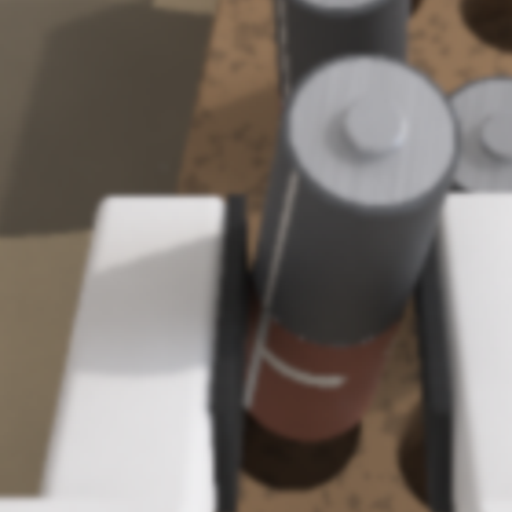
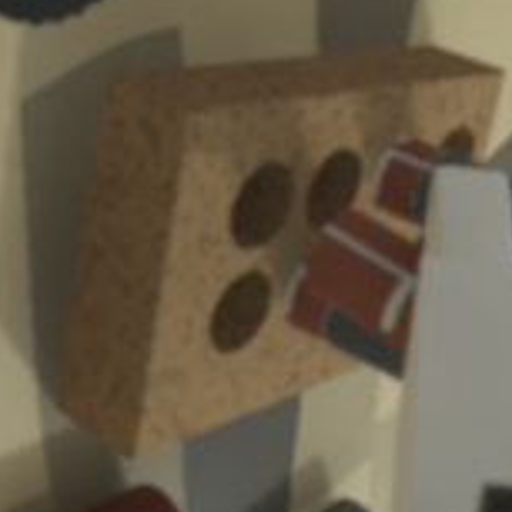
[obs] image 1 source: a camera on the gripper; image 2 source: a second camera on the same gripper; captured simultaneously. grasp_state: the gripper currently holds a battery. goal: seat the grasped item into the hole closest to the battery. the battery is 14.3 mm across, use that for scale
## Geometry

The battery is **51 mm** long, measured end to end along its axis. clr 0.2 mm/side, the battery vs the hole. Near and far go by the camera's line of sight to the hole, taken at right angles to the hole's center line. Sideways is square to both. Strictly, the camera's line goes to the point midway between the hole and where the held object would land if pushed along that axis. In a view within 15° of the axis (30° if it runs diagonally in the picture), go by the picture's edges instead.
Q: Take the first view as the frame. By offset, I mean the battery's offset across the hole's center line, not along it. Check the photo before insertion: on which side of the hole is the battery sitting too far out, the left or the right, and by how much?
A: The right, 2 mm

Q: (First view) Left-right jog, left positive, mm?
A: 2 mm

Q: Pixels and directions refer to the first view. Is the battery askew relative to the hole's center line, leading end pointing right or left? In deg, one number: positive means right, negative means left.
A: -7.4

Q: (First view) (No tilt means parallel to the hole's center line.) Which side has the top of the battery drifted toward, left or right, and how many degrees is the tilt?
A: Right, 7.4°
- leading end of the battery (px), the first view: [305, 371]
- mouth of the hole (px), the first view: [291, 422]
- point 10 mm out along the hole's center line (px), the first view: [288, 388]
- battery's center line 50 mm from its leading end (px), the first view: [372, 130]
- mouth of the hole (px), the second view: [262, 205]
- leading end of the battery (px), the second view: [333, 249]
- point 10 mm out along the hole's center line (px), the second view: [312, 229]
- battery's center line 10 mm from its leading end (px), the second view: [386, 282]
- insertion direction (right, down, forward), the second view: [-0.77, -0.30, 0.56]
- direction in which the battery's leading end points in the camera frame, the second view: [-0.76, -0.42, 0.50]
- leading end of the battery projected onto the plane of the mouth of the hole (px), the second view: [262, 215]
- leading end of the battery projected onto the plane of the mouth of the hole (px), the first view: [308, 421]

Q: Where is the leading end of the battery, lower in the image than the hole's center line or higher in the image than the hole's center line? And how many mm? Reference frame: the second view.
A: lower, 1 mm

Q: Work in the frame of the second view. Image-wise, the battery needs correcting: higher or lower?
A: Higher
